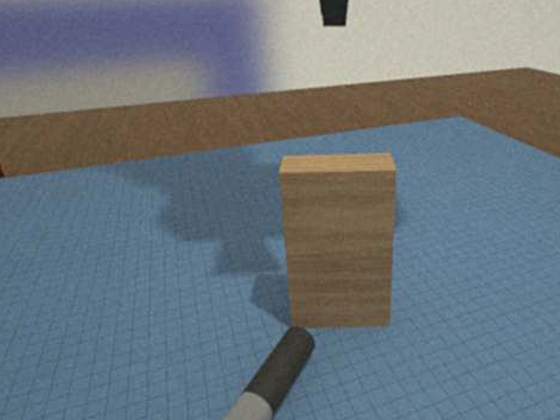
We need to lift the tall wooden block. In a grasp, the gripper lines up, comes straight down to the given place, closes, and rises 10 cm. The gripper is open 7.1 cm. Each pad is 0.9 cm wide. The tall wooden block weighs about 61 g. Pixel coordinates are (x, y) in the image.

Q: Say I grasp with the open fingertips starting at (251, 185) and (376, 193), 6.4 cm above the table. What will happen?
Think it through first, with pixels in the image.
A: Way in: clear.
Between the pads: nothing. They close 0.6 cm to the side of it.
Answer: The fingers miss it, and close on air.
